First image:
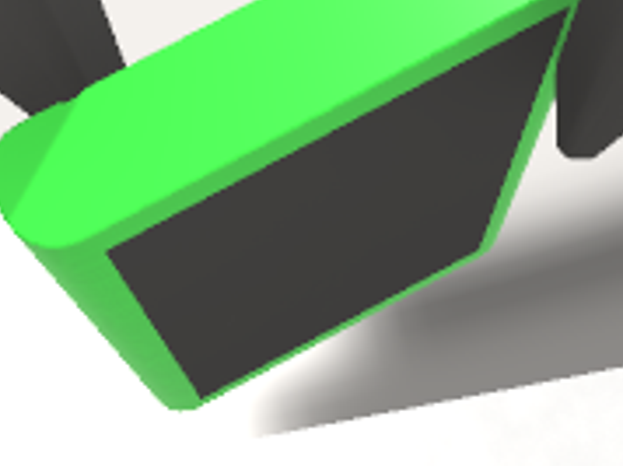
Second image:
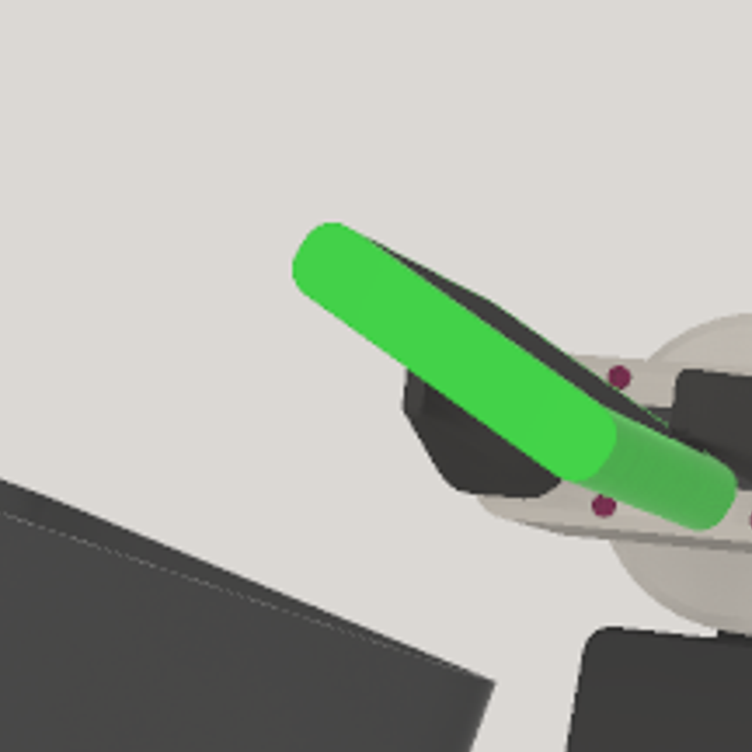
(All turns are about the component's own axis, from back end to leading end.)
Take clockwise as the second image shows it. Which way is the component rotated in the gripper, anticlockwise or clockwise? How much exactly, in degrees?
29 degrees clockwise
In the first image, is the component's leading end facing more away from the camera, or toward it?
Away
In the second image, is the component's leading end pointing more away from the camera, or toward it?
Toward
